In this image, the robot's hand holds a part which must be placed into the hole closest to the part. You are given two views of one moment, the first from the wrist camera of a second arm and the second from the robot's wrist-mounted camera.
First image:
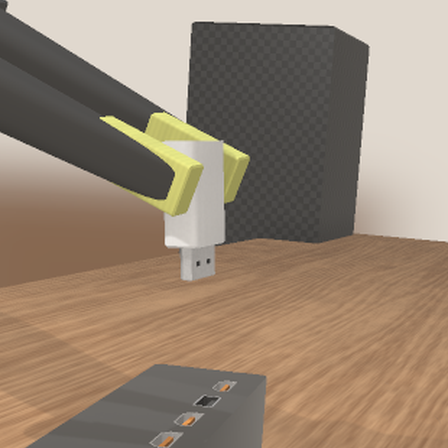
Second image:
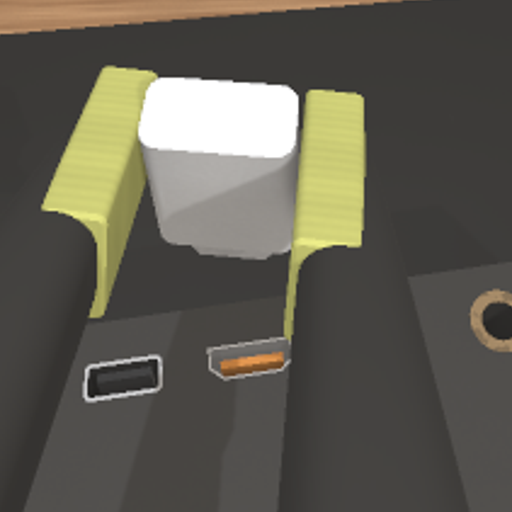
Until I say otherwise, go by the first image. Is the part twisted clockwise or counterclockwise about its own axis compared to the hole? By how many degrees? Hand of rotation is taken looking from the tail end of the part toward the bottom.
13° clockwise

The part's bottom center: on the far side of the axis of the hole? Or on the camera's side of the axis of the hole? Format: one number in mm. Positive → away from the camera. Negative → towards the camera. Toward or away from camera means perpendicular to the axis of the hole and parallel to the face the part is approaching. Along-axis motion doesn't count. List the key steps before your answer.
The first image: bottom at (196, 277), hole at (188, 418)
The second image: bottom at (233, 242), hole at (251, 358)
Let g be the gap along the axis, d the offset away from the first image's camera, and s the offset to the right in the first image
s ≈ 0.0 mm
In the first image it looks 38.8 mm out along the axis: 0.97 g + 0.26 d = 38.8
In the second image it looks 0.0 mm across the axis (right is positive): -0.98 d - 0.19 s = 0.0
Solving: g = 40.0 mm, d = 0.0 mm
=> 0.0
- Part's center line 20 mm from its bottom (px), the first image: (194, 204)
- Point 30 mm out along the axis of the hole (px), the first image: (194, 314)
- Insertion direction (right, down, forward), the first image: [-0.07, 0.98, 0.19]
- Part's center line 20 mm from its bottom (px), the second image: (226, 179)
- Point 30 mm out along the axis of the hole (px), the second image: (238, 275)
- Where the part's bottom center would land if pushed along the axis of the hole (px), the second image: (251, 358)
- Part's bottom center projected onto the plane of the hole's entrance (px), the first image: (188, 418)
